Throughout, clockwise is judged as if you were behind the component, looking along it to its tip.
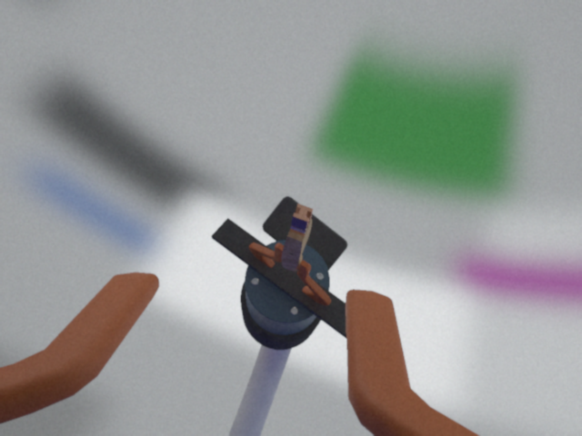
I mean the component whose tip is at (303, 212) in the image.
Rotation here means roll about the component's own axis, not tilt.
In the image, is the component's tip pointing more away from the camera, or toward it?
Toward

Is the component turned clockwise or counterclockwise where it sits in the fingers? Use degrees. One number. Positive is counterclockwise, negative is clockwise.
-15.8
